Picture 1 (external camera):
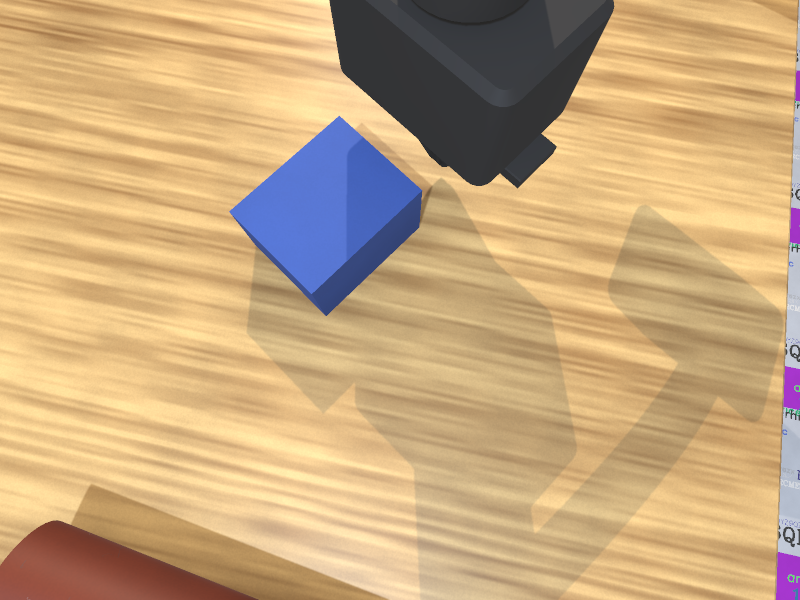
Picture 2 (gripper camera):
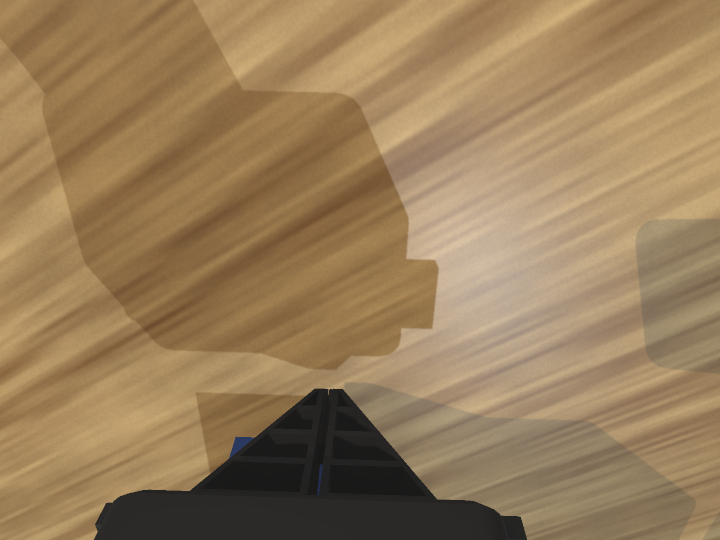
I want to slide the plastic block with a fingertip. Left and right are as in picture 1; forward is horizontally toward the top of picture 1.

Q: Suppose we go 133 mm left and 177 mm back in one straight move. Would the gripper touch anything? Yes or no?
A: Yes
